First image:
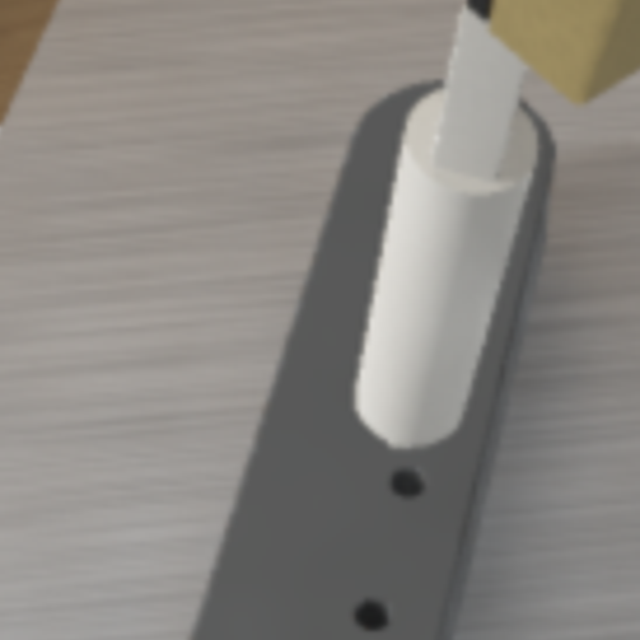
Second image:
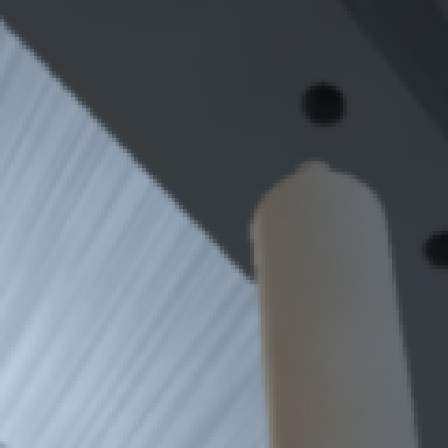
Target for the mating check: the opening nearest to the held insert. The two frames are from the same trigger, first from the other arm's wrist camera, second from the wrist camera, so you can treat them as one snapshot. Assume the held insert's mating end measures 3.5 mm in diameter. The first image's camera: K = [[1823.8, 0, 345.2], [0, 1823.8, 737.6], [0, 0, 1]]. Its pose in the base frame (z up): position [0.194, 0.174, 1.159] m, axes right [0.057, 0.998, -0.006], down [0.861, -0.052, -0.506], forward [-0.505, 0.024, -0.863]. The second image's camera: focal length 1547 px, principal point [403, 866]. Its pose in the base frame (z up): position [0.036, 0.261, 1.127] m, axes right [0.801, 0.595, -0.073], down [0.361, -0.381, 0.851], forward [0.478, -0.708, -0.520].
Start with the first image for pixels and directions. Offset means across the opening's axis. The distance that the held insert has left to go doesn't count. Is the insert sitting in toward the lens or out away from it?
in
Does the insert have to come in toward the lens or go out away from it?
out
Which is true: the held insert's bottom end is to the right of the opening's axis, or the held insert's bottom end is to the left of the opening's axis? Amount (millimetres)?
Left, 0.9 mm
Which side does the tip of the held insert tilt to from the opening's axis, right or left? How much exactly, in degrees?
Left, 6°
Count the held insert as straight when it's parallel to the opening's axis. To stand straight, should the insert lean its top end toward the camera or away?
away
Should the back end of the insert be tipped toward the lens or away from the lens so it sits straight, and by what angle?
Away from the lens, 8°
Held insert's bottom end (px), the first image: [401, 435]
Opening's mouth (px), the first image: [407, 482]
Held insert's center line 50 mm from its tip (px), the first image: [482, 97]
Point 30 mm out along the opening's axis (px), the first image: [415, 283]
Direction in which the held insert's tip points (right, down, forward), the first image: [-0.10, 0.38, 0.92]
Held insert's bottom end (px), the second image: [313, 178]
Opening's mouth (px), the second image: [323, 105]
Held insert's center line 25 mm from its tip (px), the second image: [336, 383]
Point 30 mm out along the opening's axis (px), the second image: [284, 338]
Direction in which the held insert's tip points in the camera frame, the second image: [-0.10, -0.85, 0.51]
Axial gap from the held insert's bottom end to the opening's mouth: 8.6 mm
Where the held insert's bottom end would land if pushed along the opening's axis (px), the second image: [323, 117]
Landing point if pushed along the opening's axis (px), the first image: [399, 487]
